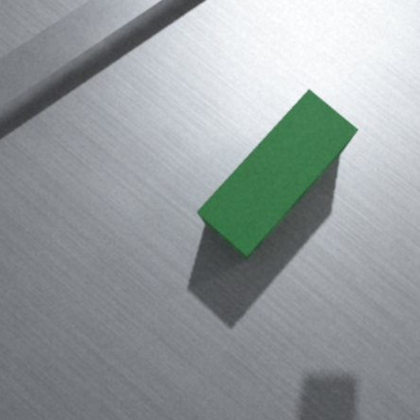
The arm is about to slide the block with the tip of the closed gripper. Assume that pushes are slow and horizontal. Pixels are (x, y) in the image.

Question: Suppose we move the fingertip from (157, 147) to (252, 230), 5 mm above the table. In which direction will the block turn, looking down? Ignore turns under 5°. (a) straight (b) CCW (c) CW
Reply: b
